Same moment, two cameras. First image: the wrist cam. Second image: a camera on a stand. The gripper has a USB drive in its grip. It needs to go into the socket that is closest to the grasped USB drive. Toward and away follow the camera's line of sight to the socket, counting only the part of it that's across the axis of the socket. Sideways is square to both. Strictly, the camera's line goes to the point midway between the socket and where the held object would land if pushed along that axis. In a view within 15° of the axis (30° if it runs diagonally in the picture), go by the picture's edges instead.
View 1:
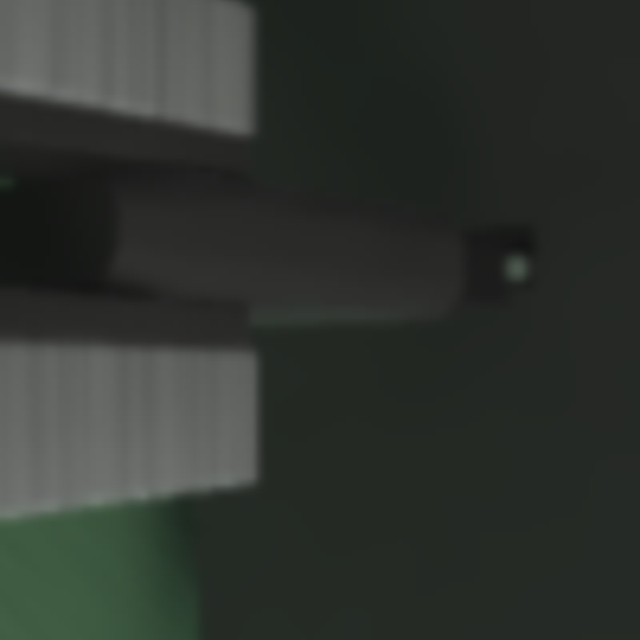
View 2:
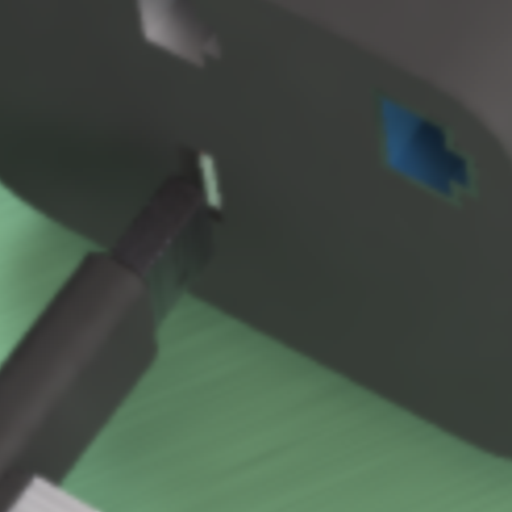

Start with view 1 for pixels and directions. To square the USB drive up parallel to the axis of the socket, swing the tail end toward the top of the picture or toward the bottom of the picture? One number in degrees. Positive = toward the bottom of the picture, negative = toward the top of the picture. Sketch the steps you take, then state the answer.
Tip at (438, 279)
30 mm back along its center line: (203, 253)
If it were straight, that would be at (201, 254)
The difference has a component of 2.0 px toward the top of the picture
At about 16.2 px/mm, that's 2.0 / 16.2 = 0.1 mm
Its tail end leans asin(0.1 / 30) = 0° that way
Final answer: 0
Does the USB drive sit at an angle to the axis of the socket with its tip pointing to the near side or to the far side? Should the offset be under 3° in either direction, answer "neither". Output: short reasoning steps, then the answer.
If it were straight, the USB drive would be seen about 29° from end-on
It's seen about 29° from end-on
Its tail end leans 29 - 29 = 0°
Final answer: neither
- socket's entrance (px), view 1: (460, 260)
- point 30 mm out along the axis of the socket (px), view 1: (231, 232)
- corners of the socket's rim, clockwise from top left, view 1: (388, 236), (532, 221), (535, 286), (390, 298)
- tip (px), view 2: (194, 213)
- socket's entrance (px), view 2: (198, 182)
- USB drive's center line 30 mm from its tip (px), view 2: (19, 440)
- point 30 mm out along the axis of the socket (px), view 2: (25, 409)
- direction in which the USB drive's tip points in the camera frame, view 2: [0.53, -0.68, 0.51]
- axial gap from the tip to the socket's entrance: 3.0 mm
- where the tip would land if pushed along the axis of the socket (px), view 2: (211, 190)
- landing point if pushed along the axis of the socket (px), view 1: (458, 281)
